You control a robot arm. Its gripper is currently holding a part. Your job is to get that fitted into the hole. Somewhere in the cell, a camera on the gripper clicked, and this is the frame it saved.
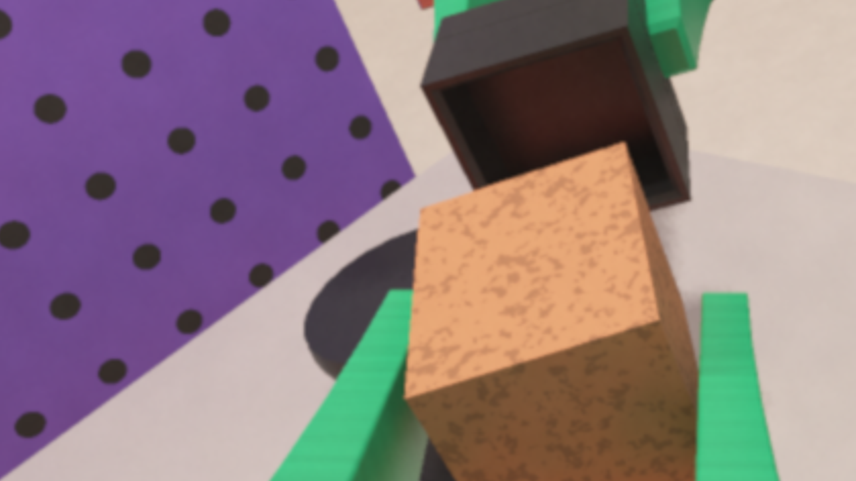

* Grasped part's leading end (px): (557, 256)
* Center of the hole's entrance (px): (560, 145)
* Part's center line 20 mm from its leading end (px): (566, 350)
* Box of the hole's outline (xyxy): [438, 42, 674, 237]
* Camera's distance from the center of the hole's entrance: 17.9 cm
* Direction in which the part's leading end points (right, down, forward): [-0.13, -0.58, 0.80]
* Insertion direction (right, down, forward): [-0.01, -0.61, 0.79]
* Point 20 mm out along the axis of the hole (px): (552, 220)
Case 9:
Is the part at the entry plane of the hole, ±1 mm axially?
No
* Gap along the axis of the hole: 2.8 cm
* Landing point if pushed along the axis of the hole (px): (568, 149)
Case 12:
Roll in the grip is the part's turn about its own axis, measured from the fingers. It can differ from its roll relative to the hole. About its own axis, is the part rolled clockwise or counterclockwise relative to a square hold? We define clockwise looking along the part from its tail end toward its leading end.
Counterclockwise
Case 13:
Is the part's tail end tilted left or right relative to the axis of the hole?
Right
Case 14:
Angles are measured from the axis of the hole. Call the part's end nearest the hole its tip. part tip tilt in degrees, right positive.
-7
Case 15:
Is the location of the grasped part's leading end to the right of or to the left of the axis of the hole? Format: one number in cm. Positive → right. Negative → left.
0.1
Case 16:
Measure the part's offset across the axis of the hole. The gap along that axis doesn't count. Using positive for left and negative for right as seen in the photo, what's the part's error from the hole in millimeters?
-1 mm
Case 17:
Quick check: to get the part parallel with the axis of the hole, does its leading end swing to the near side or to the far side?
Near side
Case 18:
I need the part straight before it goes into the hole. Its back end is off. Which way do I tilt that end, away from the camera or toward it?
Away from the camera.
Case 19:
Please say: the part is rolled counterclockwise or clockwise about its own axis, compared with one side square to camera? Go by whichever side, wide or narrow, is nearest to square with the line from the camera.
Counterclockwise
